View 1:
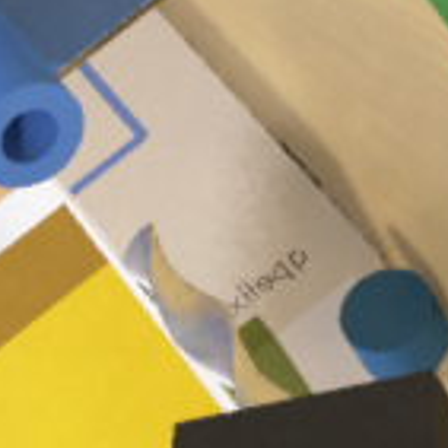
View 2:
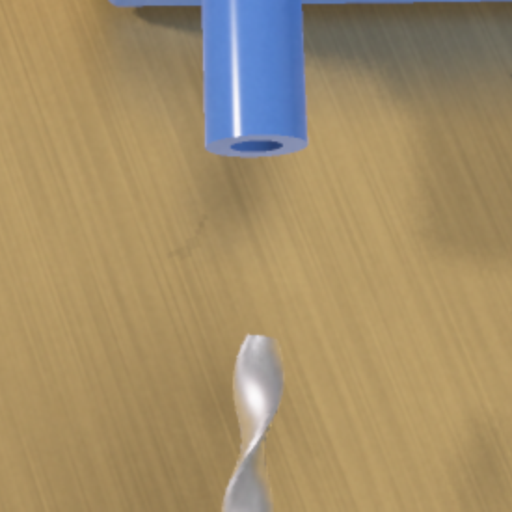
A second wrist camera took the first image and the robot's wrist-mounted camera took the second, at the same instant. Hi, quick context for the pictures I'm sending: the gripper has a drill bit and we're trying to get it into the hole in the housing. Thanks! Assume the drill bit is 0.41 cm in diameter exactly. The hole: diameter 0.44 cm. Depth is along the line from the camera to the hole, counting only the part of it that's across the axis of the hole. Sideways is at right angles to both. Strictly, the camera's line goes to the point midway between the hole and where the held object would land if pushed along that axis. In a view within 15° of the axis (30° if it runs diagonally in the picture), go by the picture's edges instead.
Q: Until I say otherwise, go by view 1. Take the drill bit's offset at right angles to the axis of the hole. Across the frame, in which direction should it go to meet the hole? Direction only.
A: left
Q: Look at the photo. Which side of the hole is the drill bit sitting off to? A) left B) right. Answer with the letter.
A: B
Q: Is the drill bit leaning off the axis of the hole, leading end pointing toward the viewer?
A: Yes
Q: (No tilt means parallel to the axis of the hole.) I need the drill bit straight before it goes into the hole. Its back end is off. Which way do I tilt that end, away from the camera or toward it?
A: Toward the camera.
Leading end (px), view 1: [138, 247]
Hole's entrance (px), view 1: [29, 136]
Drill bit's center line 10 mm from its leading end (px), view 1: [217, 343]
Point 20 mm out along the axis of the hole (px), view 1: [160, 293]
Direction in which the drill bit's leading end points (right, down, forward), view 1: [-0.54, -0.64, 0.54]
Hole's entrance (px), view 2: [256, 146]
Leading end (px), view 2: [262, 337]
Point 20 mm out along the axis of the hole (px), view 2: [265, 395]
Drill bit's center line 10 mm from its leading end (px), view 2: [251, 467]
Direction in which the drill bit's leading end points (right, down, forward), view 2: [0.08, -0.96, 0.28]
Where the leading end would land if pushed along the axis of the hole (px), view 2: [256, 148]
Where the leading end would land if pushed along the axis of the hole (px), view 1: [39, 129]
